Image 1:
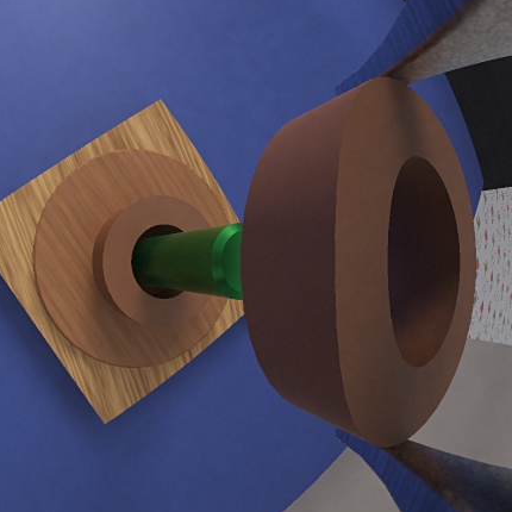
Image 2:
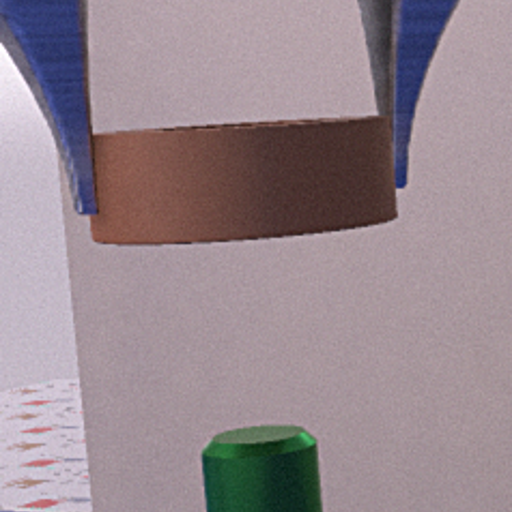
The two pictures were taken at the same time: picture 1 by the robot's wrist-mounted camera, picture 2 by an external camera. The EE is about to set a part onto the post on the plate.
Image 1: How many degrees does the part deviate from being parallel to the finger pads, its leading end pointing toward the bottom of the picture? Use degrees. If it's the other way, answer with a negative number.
0
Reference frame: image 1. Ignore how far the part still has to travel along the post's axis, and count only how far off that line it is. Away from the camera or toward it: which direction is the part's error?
Toward the camera.
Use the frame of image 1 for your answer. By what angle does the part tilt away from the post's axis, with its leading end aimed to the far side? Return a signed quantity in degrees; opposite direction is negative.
0
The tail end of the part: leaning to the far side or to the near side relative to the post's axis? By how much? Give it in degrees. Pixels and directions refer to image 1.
0°
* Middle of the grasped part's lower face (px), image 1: [347, 262]
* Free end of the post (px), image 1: [245, 261]
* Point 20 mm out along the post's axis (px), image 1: [300, 261]
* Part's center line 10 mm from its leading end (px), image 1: [393, 262]
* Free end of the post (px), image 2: [258, 434]
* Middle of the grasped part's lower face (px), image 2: [248, 228]
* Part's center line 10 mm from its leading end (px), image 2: [242, 168]
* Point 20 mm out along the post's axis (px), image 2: [248, 319]
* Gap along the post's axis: 35.8 mm
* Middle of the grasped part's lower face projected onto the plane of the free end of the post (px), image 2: [266, 436]
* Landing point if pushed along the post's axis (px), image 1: [235, 262]
